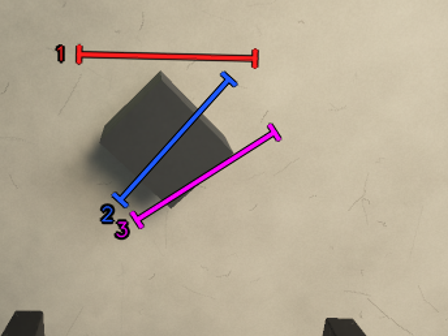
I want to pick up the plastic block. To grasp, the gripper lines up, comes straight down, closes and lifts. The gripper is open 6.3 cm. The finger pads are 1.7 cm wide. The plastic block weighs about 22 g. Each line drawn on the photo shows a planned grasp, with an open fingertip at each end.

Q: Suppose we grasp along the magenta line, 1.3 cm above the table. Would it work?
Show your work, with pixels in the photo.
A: Open fingertips: (136, 219) and (274, 132)
Way in: clear.
The fingers overlap it by 0.9 cm from their tips.
Width at the pads: 3.1 cm
Once gripped, the pads press on it about 5° from head-on.
Weight: about 22 g
Center of mass: (165, 139), 1.7 cm horizontally from the middle of where it's gripped
The pads can hold that.
Answer: Yes.
